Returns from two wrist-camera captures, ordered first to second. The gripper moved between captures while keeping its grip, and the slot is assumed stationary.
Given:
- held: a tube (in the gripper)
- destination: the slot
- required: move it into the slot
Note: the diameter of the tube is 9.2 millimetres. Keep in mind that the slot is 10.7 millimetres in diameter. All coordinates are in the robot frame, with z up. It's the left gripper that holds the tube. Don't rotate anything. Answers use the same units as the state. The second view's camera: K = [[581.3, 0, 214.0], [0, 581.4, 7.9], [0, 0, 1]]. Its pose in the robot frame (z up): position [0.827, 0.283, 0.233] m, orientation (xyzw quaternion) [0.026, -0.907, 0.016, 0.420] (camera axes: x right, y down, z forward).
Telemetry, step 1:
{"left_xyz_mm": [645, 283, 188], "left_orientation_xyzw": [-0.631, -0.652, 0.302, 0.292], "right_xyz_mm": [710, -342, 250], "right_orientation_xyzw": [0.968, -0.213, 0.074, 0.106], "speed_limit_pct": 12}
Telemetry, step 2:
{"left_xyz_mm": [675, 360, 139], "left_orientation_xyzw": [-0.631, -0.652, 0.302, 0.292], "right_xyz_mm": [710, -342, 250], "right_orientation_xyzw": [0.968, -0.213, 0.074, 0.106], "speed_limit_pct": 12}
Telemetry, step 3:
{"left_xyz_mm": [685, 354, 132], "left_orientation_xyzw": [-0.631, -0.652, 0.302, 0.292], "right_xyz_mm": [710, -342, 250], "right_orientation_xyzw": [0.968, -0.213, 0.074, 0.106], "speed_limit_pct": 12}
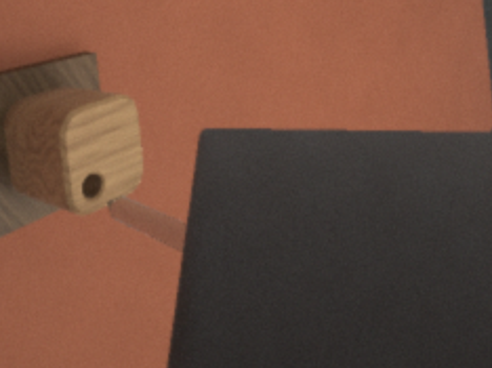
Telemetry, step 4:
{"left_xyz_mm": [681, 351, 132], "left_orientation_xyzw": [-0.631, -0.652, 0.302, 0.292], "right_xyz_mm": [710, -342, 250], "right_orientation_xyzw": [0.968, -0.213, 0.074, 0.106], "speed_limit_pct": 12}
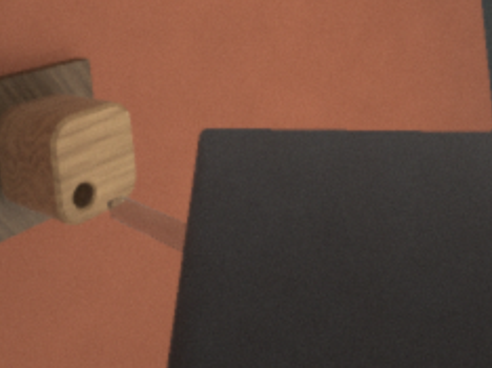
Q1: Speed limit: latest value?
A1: 12%
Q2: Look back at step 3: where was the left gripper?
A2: [685, 354, 132]
